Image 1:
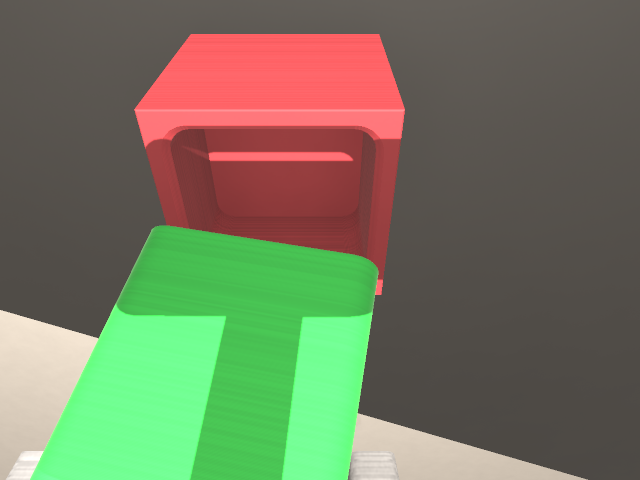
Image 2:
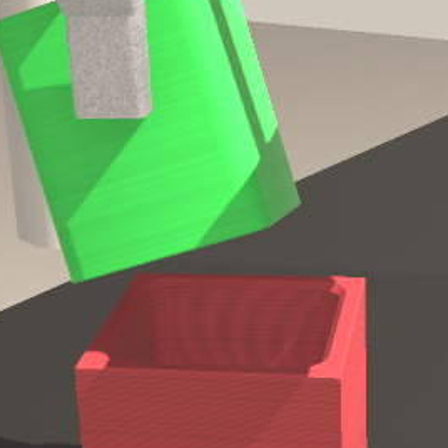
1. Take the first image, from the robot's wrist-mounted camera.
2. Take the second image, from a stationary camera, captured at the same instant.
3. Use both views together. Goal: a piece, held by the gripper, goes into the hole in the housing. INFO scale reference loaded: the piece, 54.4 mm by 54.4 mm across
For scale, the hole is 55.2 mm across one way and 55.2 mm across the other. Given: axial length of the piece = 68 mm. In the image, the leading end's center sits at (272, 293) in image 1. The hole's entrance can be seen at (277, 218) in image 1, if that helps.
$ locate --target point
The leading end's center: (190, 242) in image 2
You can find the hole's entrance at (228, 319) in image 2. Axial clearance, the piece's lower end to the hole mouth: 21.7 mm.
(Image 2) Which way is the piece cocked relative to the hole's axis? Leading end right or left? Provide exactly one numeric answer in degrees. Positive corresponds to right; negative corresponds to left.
14

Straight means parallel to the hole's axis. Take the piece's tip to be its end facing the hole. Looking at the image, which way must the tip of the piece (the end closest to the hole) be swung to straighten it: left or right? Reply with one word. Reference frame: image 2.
left

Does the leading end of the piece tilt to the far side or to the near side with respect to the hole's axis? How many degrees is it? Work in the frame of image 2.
15° to the near side

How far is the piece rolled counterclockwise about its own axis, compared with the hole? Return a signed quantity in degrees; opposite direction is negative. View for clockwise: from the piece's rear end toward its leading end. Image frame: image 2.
0

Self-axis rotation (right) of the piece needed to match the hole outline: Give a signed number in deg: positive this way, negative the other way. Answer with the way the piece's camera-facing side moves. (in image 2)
0

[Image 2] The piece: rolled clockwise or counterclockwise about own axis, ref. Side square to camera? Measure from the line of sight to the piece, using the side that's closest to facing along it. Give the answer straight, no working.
clockwise

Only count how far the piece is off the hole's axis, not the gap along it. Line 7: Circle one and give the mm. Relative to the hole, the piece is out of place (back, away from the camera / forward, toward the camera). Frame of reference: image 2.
Back, away from the camera, 2.2 mm
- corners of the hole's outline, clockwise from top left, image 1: (163, 132), (378, 132), (364, 283), (200, 283)
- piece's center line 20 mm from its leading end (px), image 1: (252, 364)
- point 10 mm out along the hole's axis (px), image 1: (275, 239)
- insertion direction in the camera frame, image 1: [0.00, -0.64, 0.77]
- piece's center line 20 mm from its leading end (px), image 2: (168, 170)
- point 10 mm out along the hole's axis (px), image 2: (226, 284)
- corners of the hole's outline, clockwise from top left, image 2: (152, 279), (341, 284), (318, 365), (103, 357)
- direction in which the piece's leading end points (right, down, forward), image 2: [0.30, 0.95, 0.09]
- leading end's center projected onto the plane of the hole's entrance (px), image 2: (195, 317)
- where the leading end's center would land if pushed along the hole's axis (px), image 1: (278, 241)

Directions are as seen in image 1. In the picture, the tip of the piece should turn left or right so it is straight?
left

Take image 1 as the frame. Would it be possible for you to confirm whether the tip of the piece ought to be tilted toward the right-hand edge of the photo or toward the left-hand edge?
It ought to be tilted toward the left-hand edge.
